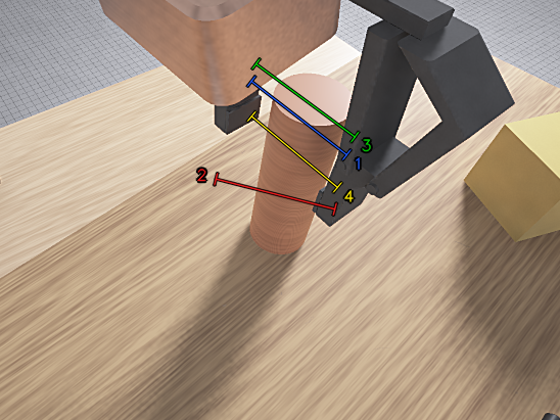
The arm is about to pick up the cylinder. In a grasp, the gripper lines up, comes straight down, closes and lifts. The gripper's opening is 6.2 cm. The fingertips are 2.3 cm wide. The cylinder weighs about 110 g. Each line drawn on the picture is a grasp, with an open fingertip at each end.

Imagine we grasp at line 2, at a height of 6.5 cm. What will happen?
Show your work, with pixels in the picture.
Open fingertips: (215, 179) and (334, 209)
Way in: clear.
The fingers overlap it by 4.5 cm from their tips.
They meet a corner or a slope.
That's too steep for friction to hold.
Answer: It slips out as the fingers close.
